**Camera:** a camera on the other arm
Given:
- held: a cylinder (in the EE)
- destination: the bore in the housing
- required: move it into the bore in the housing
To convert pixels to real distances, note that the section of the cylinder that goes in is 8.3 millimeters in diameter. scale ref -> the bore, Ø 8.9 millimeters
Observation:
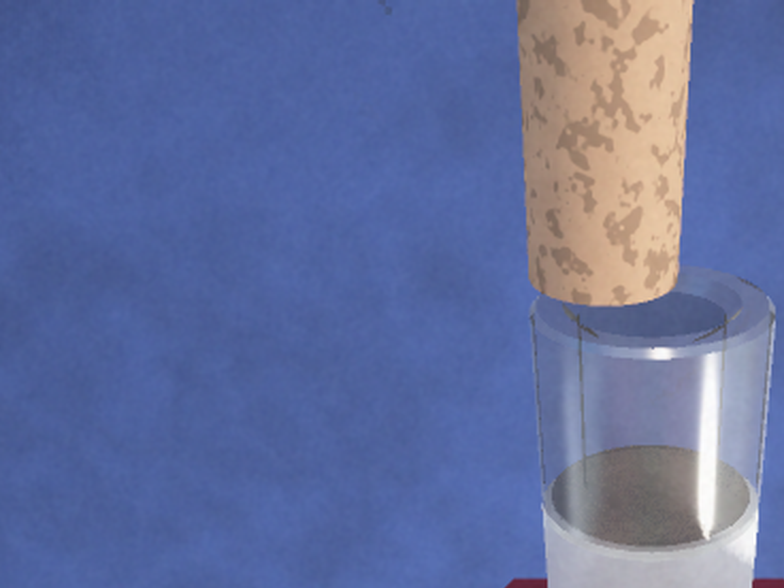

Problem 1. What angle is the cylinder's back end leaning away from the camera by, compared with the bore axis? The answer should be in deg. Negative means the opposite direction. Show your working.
Tip at [603, 275]
10 mm back along its center line: [604, 74]
If it were straight, that would be at [599, 72]
The difference has a component of 1.5 px toward the camera
At about 3.74 px/mm, that's 1.5 / 3.74 = 0.4 mm
Its back end leans asin(0.4 / 10) = 2° that way, so its tip points away from the camera
Final answer: -2

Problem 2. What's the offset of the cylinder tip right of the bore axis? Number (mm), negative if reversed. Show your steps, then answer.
Tip at [603, 275], bore at [652, 302]
Gap along the axis ≈ 2.2 mm
Pushed straight in, it lands at [604, 314]
Its miss has a component of 48.1 px left
Scale that way ≈ 17.24 px/mm
Offset = 48.1 / 17.24 = 2.8 mm
Final answer: -2.8

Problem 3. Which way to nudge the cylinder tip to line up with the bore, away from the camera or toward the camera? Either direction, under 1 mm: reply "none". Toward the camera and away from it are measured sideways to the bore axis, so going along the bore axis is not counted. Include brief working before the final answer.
Tip at [603, 275], bore at [652, 302]
Gap along the axis ≈ 2.2 mm
Pushed straight in, it lands at [604, 314]
Its miss has a component of 11.7 px toward the camera
Scale that way ≈ 6.33 px/mm
Offset = 11.7 / 6.33 = 1.8 mm
Final answer: away

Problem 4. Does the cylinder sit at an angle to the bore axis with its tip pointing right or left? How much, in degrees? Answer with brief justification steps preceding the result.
Tip at [603, 275]
10 mm back along its center line: [604, 74]
If it were straight, that would be at [599, 72]
The difference has a component of 5.6 px right
At about 20.2 px/mm, that's 5.6 / 20.2 = 0.3 mm
Its back end leans asin(0.3 / 10) = 2° that way, so its tip points left
Final answer: 2° left

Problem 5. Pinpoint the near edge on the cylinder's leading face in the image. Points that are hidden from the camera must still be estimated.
[601, 305]

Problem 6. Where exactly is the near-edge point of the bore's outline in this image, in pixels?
[653, 331]

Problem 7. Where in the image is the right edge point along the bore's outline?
[727, 301]

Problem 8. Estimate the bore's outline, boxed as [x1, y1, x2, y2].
[577, 276, 727, 331]

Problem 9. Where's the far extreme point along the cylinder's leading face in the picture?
[604, 248]

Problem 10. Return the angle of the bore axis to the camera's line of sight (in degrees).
70

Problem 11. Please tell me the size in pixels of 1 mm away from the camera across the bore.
6.2

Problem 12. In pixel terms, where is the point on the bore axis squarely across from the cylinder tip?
[652, 264]
